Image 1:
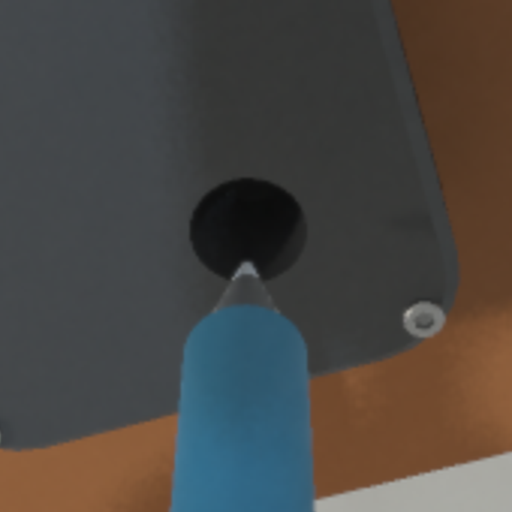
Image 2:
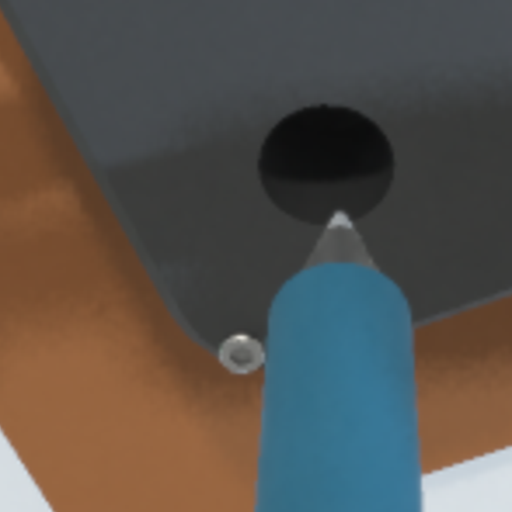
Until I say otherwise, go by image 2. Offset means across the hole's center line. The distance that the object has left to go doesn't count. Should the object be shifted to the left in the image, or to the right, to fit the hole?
It should be shifted to the left.

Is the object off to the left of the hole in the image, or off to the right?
It's off to the right.

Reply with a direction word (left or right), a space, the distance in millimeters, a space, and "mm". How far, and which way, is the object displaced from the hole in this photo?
right 1 mm
